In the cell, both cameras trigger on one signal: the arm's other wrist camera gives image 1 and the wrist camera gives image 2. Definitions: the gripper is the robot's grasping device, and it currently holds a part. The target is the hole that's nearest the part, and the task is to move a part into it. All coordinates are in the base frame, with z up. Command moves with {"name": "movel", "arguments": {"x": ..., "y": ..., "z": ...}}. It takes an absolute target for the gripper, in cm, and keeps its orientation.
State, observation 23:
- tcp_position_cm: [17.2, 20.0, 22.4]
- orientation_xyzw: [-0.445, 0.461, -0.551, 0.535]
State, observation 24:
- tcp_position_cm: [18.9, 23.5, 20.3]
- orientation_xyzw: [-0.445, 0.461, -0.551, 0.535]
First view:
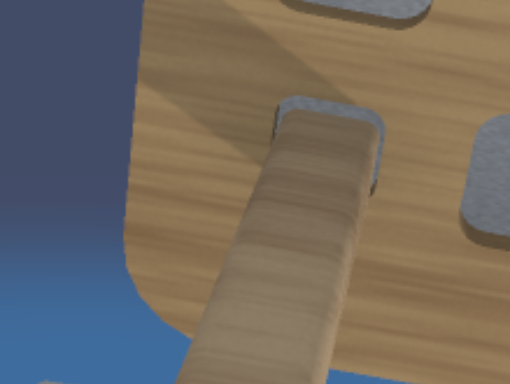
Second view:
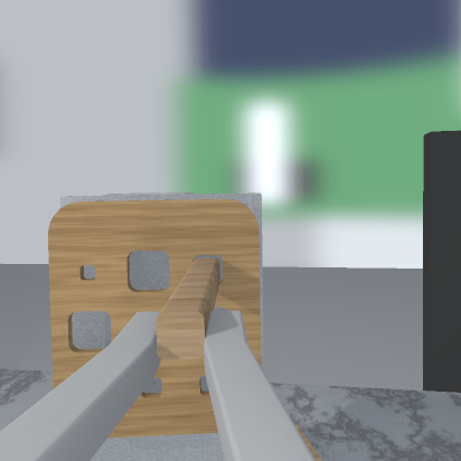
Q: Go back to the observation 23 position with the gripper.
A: {"name": "movel", "arguments": {"x": 17.2, "y": 20.0, "z": 22.4}}
